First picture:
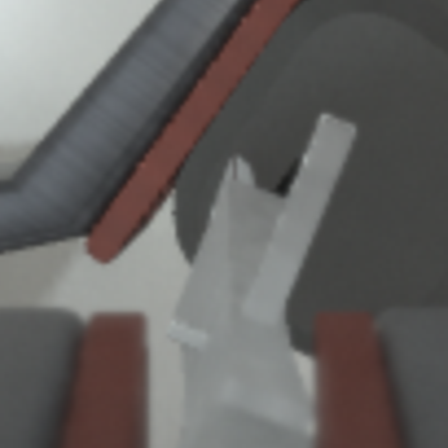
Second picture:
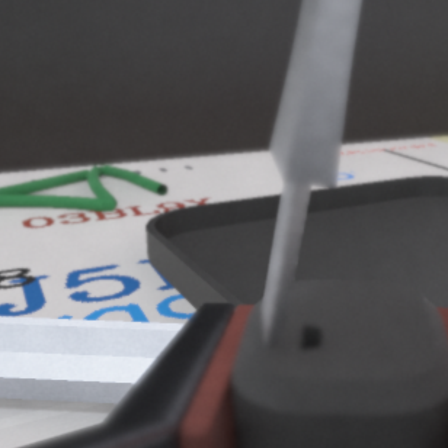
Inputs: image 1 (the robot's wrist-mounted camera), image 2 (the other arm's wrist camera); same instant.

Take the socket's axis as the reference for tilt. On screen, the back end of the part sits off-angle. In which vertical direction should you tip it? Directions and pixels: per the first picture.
Up
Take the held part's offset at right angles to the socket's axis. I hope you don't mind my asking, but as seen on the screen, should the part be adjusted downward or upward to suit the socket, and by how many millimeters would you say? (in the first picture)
Downward, 0.7 mm
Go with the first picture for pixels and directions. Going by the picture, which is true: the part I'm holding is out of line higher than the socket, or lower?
higher
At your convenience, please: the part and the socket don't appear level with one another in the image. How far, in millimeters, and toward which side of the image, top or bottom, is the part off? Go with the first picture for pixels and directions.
Toward the top, 0.7 mm
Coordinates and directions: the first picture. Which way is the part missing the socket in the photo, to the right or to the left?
It's missing it to the left.
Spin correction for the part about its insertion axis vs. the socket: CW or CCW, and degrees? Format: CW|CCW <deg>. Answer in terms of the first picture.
CW 13.1
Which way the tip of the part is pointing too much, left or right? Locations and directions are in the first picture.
It points too much to the left.
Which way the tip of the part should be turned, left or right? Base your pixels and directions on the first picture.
It should be turned to the right.
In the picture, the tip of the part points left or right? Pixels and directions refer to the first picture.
left
